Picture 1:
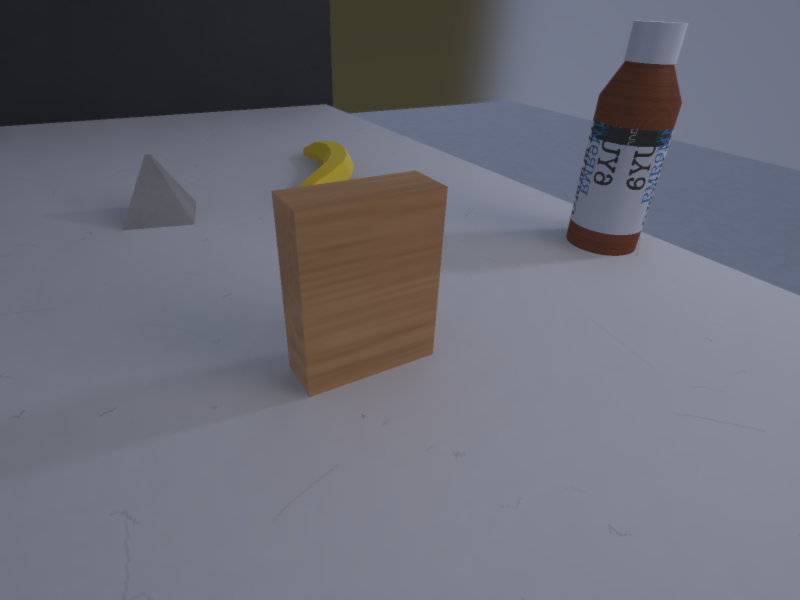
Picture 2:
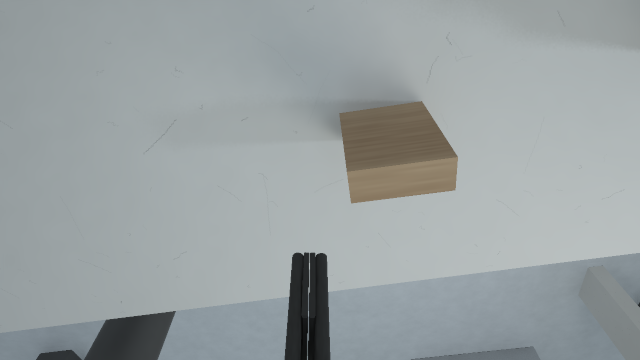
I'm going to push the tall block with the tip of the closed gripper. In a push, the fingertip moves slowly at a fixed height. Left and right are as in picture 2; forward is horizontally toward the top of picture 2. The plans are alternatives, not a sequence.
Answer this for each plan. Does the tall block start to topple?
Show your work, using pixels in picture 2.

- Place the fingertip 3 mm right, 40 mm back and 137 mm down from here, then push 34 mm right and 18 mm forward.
Center of mass: [390, 147]
Path: [318, 160] to [368, 137]
The push is 30 mm up, and the edge of the base is 31 mm past the center of mass.
Tipping takes table friction over about 1.0, and most tables have less.
Answer: No

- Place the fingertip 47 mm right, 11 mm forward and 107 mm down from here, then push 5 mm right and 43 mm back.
Center of mass: [390, 147]
Path: [396, 110] to [395, 174]
The push is 60 mm up, and the edge of the base is 11 mm past the center of mass.
Tipping takes table friction over about 0.2, and most tables have more.
Answer: Yes

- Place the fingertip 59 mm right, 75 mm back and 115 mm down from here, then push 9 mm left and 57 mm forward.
Center of mass: [390, 147]
Path: [396, 219] to [393, 149]
The push is 52 mm up, and the edge of the base is 11 mm past the center of mass.
Tipping takes table friction over about 0.2, and most tables have more.
Answer: Yes

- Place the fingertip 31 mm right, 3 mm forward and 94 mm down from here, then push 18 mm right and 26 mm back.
Center of mass: [390, 147]
Path: [369, 133] to [397, 173]
The push is 73 mm up, and the edge of the base is 13 mm past the center of mass.
Tipping takes table friction over about 0.2, and most tables have more.
Answer: Yes

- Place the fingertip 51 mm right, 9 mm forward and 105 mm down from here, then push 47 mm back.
Center of mass: [390, 147]
Path: [403, 114] to [394, 183]
The push is 62 mm up, and the edge of the base is 13 mm past the center of mass.
Tipping takes table friction over about 0.2, and most tables have more.
Answer: Yes
